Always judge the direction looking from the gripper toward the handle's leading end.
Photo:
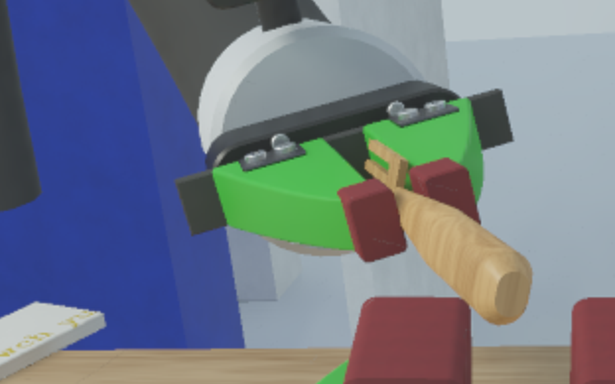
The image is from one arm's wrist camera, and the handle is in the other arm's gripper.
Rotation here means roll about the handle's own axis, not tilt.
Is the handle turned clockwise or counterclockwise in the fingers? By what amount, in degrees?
counterclockwise, 24.7°
